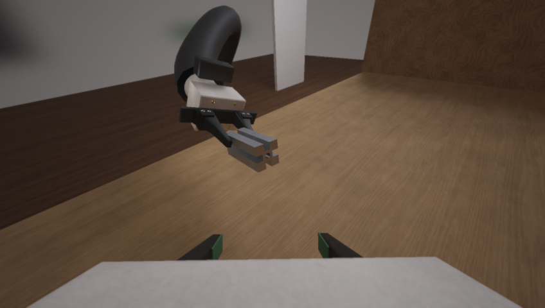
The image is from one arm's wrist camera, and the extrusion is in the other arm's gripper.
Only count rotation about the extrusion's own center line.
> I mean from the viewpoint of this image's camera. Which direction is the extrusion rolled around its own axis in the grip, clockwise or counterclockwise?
Counterclockwise
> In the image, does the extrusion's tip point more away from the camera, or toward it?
Toward
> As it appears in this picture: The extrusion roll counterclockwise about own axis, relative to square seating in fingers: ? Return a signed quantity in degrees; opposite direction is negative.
16
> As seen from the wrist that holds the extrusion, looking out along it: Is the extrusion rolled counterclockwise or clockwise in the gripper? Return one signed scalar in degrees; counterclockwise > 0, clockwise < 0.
-16
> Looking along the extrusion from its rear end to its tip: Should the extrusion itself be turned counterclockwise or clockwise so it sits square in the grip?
Counterclockwise
